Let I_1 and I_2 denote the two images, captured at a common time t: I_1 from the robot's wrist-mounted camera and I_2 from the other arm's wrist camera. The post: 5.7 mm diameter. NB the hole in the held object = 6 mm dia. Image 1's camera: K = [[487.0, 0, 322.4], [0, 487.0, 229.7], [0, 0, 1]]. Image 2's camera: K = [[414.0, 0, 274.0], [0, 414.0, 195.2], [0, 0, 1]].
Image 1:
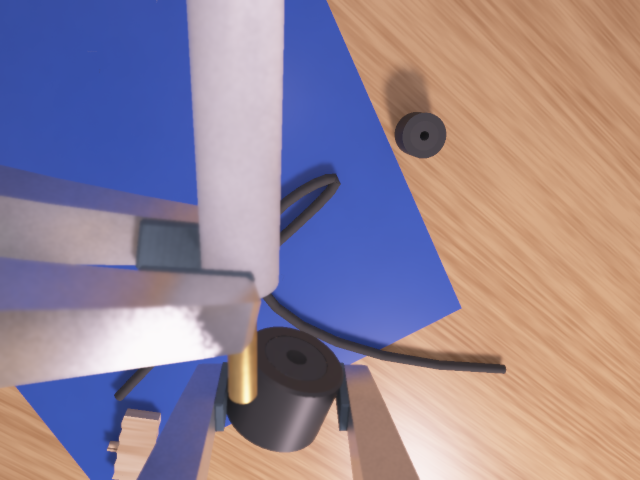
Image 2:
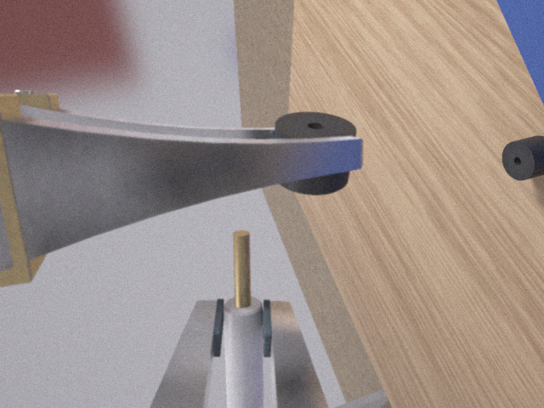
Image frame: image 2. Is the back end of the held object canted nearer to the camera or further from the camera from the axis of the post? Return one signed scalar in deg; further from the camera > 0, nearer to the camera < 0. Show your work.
If it were straight, the held object would be seen about 79° from end-on
It's seen about 62° from end-on
Its back end leans 79 - 62 = 17° nearer to the camera, so its leading end points further from the camera
Final answer: -17
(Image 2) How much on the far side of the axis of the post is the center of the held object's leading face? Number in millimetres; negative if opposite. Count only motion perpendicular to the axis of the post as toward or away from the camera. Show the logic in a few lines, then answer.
Image 2: leading end at [310, 176], post at [241, 233]
Image 1: leading end at [296, 357], post at [243, 392]
Let g be the gap along the axis, d the offset away from image 2's camera, and s the offset to the right in image 2
s ≈ 24.3 mm
In image 2 it looks 20.2 mm out along the axis: 0.95 g + 0.32 d - 0.03 s = 20.2
In image 1 it looks 14.7 mm across the axis (right is positive): 0.98 d - 0.21 s = 14.7
Solving: g = 15.2 mm, d = 20.2 mm
Final answer: 20.2
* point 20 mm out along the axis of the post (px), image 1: [244, 461]
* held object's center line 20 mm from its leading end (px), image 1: [273, 411]
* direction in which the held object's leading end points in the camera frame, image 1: [0.36, -0.87, -0.34]
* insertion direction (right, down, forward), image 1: [0.06, -0.90, -0.42]
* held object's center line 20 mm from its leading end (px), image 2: [315, 126]
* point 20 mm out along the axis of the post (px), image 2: [239, 174]
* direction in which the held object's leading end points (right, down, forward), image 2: [-0.05, 0.85, 0.52]
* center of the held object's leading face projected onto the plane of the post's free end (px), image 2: [309, 215]
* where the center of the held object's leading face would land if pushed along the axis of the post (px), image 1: [298, 311]
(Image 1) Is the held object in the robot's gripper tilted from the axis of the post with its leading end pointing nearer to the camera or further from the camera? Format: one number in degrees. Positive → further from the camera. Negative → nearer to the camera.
2
